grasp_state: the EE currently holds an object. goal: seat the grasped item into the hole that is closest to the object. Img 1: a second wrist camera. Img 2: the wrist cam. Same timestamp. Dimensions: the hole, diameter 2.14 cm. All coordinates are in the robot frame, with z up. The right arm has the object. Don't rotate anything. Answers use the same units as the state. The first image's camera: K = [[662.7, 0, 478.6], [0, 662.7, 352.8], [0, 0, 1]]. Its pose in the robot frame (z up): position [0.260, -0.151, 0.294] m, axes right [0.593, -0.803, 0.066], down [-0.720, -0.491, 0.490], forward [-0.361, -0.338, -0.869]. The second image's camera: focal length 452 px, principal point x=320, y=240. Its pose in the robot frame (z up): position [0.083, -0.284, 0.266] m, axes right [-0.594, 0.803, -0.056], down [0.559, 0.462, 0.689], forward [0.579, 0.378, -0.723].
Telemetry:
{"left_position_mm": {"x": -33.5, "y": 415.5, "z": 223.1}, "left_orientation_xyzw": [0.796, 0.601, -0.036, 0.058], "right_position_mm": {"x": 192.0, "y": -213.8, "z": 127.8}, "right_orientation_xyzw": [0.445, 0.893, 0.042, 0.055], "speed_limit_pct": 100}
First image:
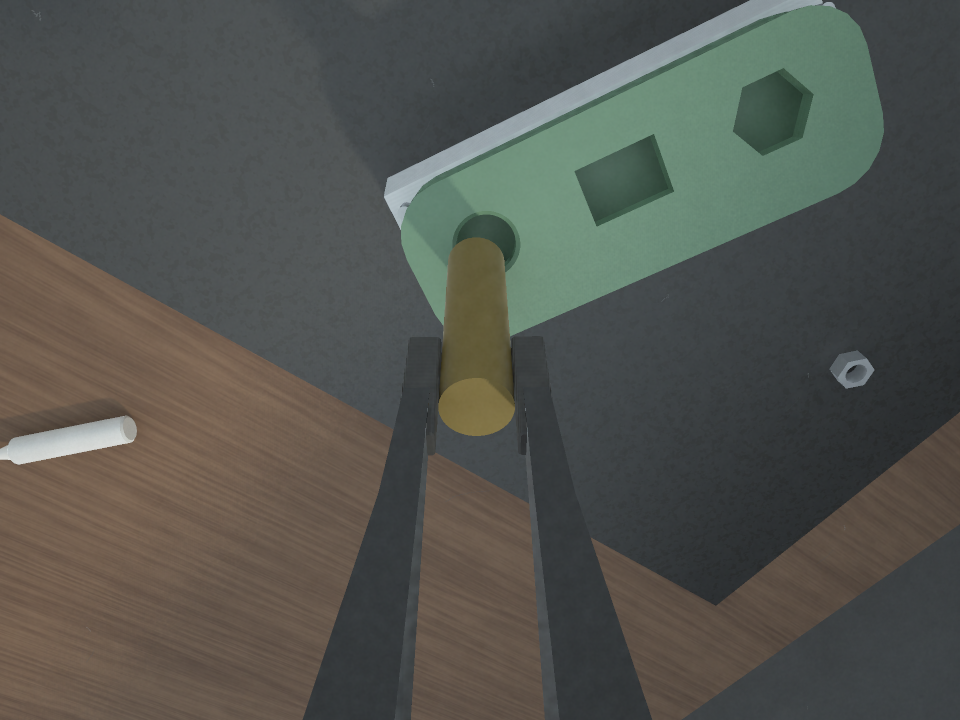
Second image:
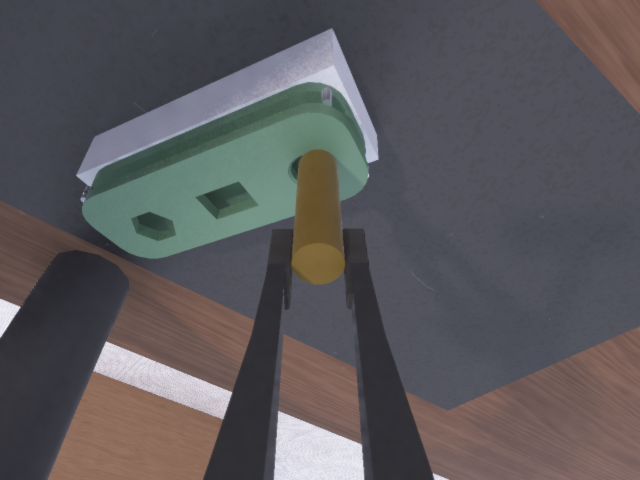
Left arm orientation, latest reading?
[0.796, 0.601, -0.036, 0.058]

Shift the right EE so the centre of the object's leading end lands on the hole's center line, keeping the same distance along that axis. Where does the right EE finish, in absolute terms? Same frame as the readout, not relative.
{"x": 198.8, "y": -213.3, "z": 127.2}
